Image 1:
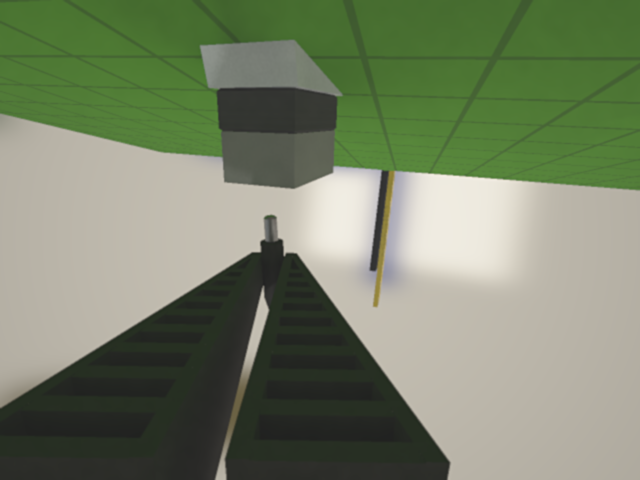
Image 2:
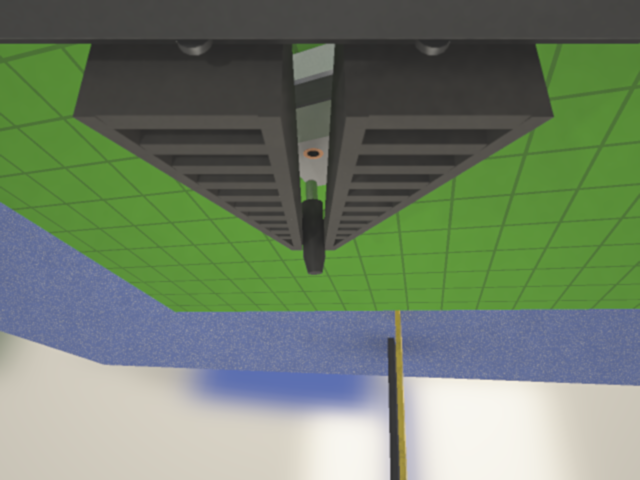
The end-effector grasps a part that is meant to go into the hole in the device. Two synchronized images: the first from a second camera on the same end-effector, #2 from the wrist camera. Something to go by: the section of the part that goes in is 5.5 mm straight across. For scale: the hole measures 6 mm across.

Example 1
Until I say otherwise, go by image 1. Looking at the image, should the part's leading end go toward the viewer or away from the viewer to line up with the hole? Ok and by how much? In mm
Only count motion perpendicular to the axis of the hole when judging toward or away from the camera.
toward, 0.7 mm

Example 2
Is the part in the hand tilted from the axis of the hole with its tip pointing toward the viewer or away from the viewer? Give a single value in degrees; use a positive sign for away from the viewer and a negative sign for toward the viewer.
0.4

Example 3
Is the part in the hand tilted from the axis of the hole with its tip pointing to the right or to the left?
left
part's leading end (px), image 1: (270, 215)
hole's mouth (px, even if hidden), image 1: (271, 181)
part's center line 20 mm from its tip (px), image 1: (273, 261)
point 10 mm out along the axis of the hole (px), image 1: (272, 206)
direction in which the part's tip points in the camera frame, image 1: [-0.02, -0.95, -0.31]
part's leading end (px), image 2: (311, 181)
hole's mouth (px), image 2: (313, 153)
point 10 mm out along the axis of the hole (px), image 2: (313, 172)
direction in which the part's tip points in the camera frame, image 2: [-0.04, -0.95, 0.32]
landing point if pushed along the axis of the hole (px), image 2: (311, 154)
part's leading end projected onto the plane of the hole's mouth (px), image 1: (269, 180)
